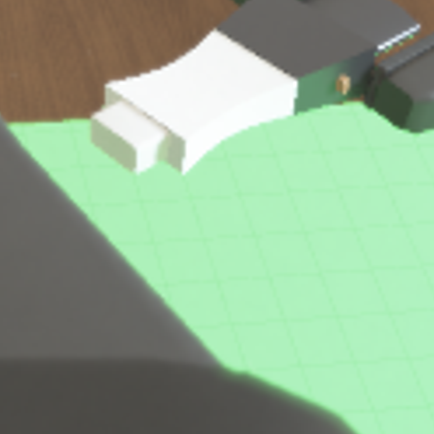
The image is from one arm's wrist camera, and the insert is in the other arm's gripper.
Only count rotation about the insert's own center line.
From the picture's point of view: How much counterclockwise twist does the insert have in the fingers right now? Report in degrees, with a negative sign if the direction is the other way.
8
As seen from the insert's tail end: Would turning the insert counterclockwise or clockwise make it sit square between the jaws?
Counterclockwise
